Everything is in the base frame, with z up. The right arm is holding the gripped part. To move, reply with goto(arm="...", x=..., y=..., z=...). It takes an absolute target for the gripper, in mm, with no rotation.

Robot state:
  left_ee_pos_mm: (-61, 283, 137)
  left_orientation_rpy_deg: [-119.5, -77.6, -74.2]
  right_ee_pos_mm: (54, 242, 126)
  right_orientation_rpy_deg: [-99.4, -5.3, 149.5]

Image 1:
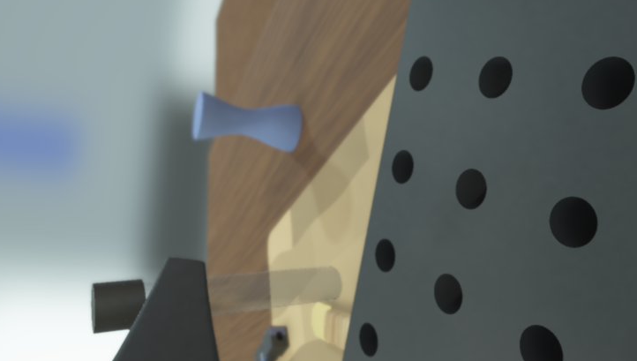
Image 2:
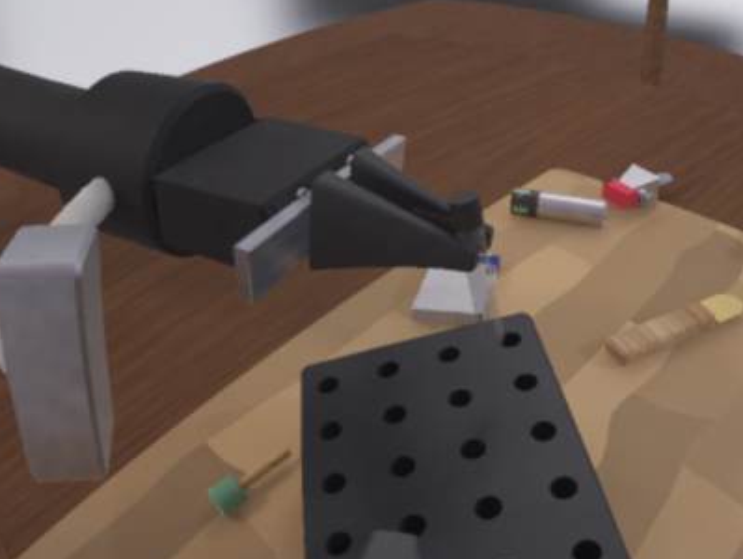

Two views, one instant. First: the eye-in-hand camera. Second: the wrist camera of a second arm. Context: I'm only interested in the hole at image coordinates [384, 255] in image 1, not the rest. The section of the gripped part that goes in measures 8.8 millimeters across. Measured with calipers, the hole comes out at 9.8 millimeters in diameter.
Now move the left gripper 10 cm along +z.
goto(arm="left", x=-61, y=283, z=237)
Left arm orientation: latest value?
[-119.5, -77.6, -74.2]
